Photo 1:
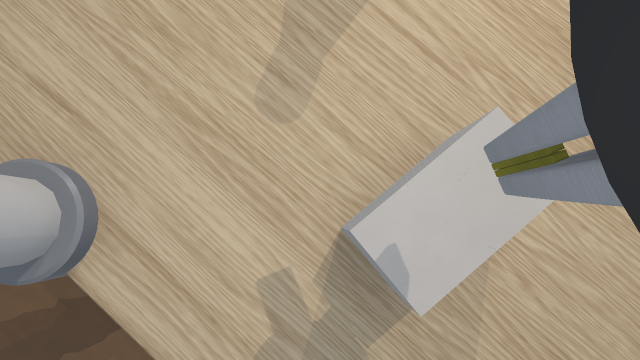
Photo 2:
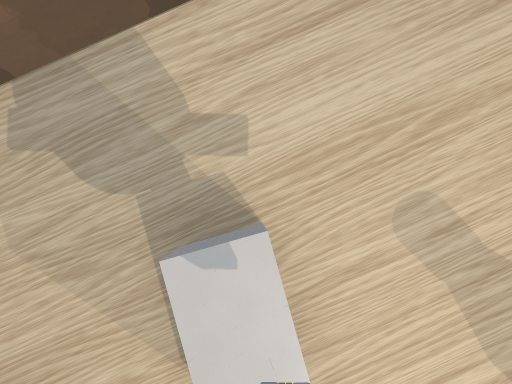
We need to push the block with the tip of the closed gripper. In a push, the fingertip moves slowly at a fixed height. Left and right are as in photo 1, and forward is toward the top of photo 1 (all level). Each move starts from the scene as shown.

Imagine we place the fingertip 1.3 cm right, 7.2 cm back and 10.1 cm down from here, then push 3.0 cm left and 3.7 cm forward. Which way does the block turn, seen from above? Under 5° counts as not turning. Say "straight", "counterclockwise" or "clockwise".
clockwise

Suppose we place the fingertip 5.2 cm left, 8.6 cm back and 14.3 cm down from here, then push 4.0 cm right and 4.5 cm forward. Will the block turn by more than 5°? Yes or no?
No

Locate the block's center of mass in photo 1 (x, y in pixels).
(436, 210)
